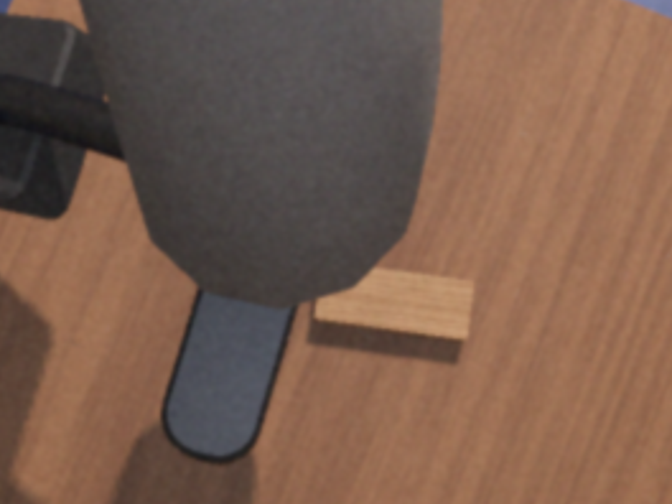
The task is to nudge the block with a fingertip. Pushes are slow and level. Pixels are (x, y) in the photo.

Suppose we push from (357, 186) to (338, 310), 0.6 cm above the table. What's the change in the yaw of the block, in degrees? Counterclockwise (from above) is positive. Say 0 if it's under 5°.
51
